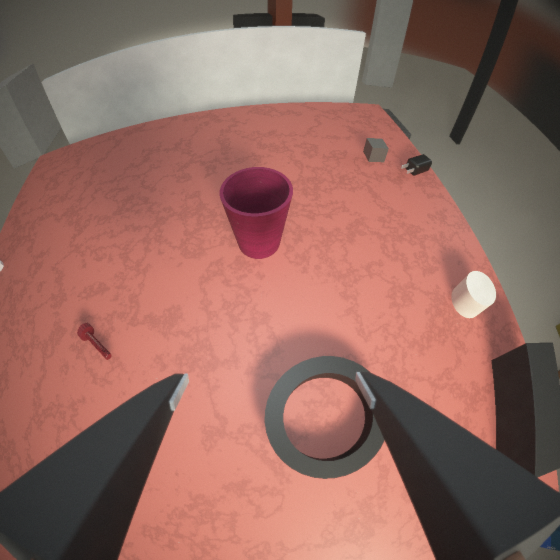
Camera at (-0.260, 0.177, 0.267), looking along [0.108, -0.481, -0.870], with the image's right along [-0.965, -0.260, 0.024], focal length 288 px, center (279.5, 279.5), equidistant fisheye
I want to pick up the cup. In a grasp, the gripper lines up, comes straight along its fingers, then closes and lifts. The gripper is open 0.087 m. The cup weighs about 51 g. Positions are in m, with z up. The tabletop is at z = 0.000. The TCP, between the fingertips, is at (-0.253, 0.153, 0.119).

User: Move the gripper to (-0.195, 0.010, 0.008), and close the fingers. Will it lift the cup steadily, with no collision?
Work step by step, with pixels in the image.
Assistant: Open fingertips: (216, 254) and (295, 253)
Their height above the table: 0.008 m
Way in: clear.
The fingers overlap it by 0.008 m from their tips.
They only catch its edge, so the first finger pushes it aside.
Answer: No.

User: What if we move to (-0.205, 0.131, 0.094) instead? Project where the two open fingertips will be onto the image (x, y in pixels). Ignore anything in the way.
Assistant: (146, 330) and (276, 332)

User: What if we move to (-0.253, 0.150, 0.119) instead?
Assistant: (190, 373) and (356, 371)

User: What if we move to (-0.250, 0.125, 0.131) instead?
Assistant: (196, 321) and (363, 320)

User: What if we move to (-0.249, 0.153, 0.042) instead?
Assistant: (210, 393) and (322, 392)

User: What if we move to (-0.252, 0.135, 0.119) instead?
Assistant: (197, 345) and (358, 344)

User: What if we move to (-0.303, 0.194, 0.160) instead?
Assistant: (253, 503) and (471, 469)

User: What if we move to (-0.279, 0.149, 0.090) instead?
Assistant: (242, 392) and (381, 386)

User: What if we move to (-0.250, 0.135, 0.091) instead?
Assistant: (206, 357) and (344, 356)
